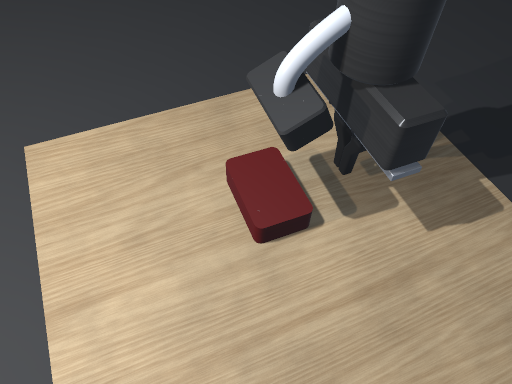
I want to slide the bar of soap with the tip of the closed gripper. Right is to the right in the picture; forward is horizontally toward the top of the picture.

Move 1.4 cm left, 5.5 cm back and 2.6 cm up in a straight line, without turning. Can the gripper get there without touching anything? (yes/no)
yes
